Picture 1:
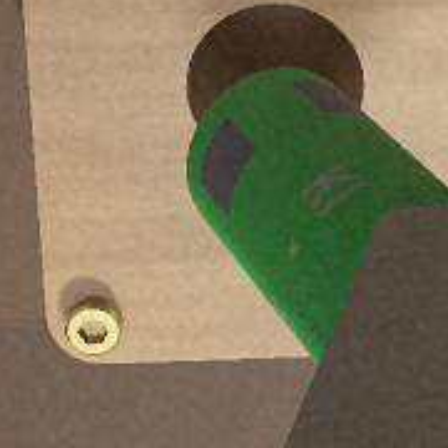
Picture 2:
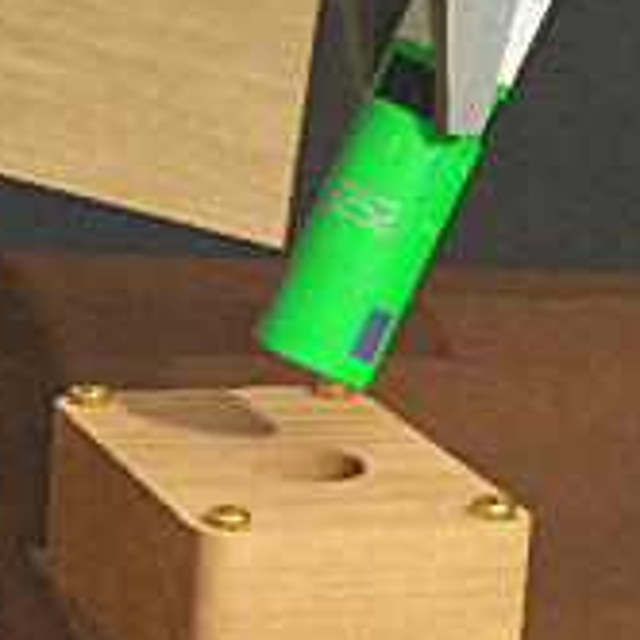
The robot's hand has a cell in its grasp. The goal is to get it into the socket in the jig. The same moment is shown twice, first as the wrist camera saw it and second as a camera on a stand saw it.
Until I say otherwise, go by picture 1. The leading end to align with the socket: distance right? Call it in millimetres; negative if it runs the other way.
0.0
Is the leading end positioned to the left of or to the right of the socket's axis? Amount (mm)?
0.0 mm
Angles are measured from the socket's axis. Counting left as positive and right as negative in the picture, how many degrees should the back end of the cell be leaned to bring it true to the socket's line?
23.5°
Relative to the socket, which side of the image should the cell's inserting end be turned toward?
Right
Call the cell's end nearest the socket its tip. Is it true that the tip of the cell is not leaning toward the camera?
Yes
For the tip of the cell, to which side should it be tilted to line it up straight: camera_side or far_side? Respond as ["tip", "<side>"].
["tip", "camera_side"]
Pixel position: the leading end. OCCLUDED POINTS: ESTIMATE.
(270, 152)
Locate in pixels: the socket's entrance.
(275, 86)
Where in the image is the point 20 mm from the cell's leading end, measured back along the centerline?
(353, 240)
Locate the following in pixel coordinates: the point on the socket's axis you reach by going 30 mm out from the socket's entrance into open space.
(266, 233)
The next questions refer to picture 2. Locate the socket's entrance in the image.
(300, 463)
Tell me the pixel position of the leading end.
(307, 365)
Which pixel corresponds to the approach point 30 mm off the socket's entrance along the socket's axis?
(315, 266)
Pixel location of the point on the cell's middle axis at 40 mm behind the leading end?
(425, 117)
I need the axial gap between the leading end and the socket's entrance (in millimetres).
15.0 mm
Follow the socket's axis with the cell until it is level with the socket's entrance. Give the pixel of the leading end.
(300, 463)
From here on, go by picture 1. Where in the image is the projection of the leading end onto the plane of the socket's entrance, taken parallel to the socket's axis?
(275, 85)
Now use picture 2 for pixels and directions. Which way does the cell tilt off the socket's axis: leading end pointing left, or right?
left
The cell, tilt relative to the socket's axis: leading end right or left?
left
